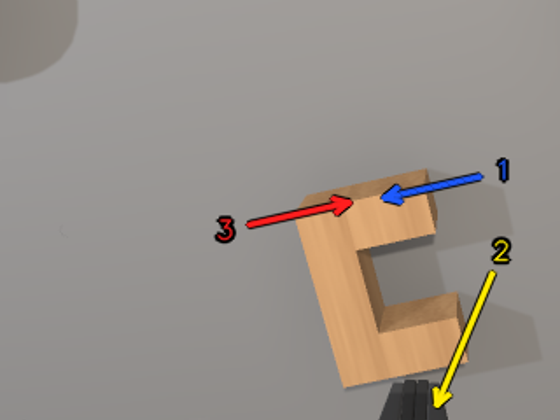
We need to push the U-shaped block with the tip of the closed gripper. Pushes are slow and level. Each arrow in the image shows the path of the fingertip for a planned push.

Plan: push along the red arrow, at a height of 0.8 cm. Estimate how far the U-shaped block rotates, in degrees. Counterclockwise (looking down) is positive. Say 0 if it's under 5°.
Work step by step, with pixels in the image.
The push goes from (249, 224) to (348, 202).
In the image, it goes mostly right.
The center of mass is at (375, 278). Projected to the push's height, it's at (377, 274).
The push's line passes above the center of mass.
Pushing right, above the center of mass, turns it clockwise.
Answer: -25
